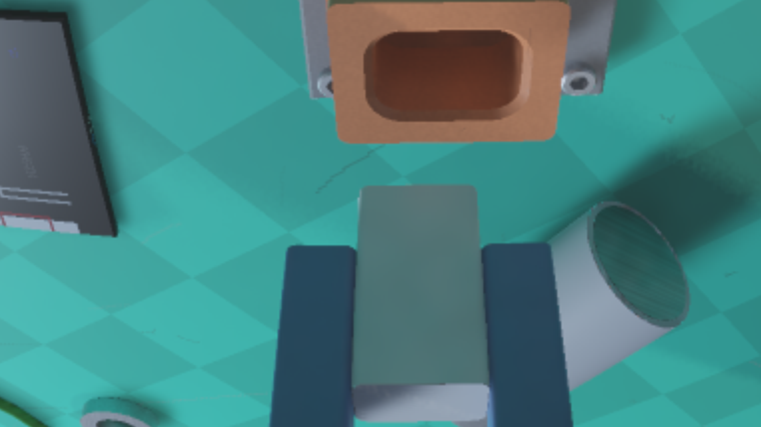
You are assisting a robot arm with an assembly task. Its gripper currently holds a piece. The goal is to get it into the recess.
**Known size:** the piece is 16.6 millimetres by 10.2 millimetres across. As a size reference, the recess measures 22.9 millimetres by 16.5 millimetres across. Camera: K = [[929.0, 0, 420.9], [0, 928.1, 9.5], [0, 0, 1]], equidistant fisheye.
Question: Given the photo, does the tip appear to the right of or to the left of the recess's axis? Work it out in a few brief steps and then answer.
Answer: Tip at (418, 207), recess at (447, 77)
Gap along the axis ≈ 18.6 mm
Pushed straight in, it lands at (417, 116)
Its miss has a component of 31.9 px to the left
Scale that way ≈ 6.46 px/mm
Offset = 31.9 / 6.46 = 4.9 mm
Answer: Left
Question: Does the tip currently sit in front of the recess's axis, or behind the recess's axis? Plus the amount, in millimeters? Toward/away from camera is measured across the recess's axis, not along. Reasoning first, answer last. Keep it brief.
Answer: Tip at (418, 207), recess at (447, 77)
Gap along the axis ≈ 18.6 mm
Pushed straight in, it lands at (417, 116)
Its miss has a component of 38.2 px away from the viewer
Scale that way ≈ 4.65 px/mm
Offset = 38.2 / 4.65 = 8.2 mm
Answer: Behind, 8.2 mm
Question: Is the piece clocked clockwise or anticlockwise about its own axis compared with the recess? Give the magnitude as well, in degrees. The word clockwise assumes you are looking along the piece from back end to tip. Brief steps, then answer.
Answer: Across its tip, its midline runs from (360, 207) to (476, 206)
Matched to the recess, that would run from (360, 207) to (476, 206)
So it's rolled about 0°
Answer: 0 degrees
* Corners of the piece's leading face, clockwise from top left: (358, 184), (477, 183), (474, 228), (362, 229)
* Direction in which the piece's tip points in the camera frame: [-0.01, -0.62, 0.78]
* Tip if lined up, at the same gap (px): (452, 168)
